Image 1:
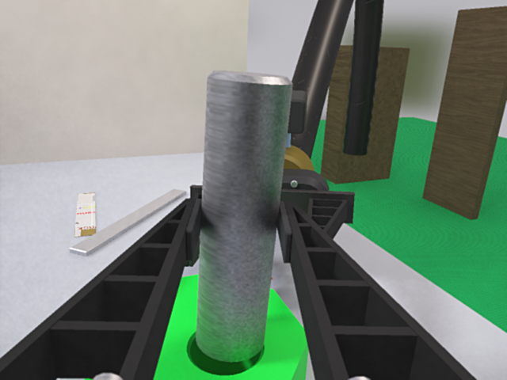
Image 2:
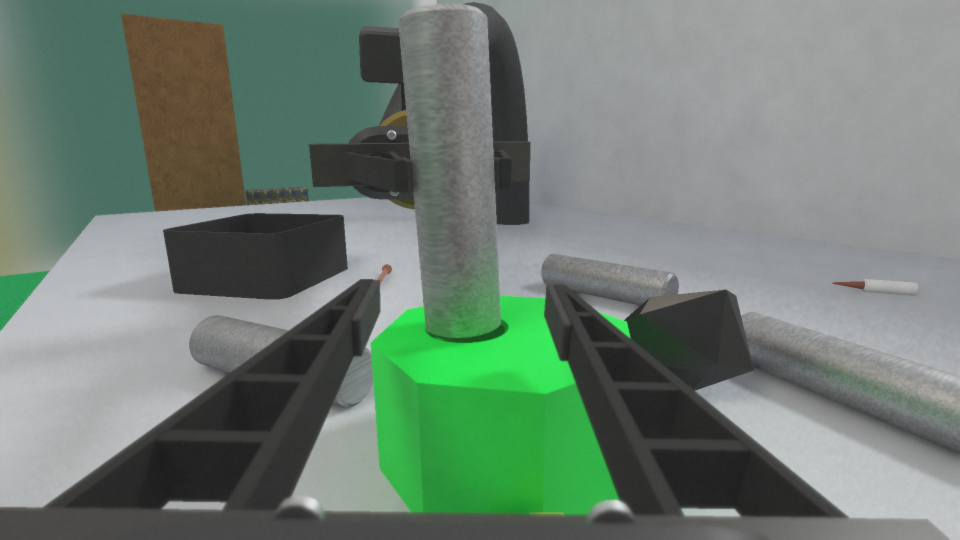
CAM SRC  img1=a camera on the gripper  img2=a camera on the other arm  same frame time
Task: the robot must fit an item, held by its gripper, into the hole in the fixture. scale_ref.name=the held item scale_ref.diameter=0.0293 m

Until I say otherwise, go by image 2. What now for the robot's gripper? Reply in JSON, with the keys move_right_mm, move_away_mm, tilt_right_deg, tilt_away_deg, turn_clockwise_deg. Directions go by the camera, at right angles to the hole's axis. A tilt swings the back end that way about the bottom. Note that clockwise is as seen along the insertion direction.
{"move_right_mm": 1.3, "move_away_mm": 2.5, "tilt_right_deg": 2, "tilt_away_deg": 1, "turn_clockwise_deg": 0}
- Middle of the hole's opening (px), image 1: [225, 345]
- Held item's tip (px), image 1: [230, 340]
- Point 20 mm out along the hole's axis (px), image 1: [226, 306]
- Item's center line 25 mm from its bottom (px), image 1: [233, 290]
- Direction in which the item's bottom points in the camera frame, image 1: [-0.08, 0.94, 0.32]
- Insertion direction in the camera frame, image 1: [-0.04, 0.94, 0.33]
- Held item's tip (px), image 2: [463, 327]
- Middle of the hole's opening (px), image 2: [466, 327]
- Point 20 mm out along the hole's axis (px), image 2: [465, 277]
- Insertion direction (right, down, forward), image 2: [0.01, 0.97, 0.24]
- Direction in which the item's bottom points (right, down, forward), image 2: [0.05, 0.96, 0.26]
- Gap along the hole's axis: 0.7 mm
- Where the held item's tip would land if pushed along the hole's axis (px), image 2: [463, 329]
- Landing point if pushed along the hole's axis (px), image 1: [230, 342]
